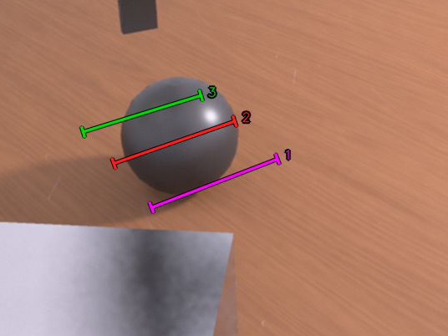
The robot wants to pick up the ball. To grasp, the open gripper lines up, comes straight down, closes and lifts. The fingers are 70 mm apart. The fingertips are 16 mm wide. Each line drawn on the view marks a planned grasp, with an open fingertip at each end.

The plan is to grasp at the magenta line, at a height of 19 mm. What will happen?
A finger catches its edge, and pushes it aside.
